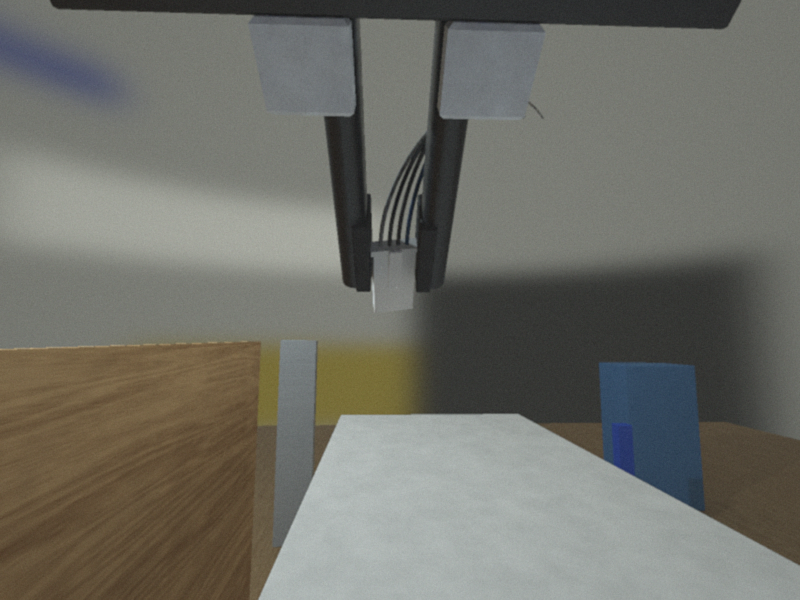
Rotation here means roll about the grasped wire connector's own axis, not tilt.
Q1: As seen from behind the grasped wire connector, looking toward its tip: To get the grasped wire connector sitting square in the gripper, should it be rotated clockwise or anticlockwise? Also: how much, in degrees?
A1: clockwise, 10 degrees
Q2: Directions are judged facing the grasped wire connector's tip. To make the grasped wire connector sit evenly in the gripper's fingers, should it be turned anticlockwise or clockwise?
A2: anticlockwise
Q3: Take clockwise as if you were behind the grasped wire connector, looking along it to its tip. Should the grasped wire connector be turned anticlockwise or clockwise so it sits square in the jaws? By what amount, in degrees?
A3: clockwise, 10 degrees
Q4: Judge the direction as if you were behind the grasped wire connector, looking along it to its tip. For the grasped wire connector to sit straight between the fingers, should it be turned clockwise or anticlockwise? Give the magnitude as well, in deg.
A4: clockwise, 10 degrees
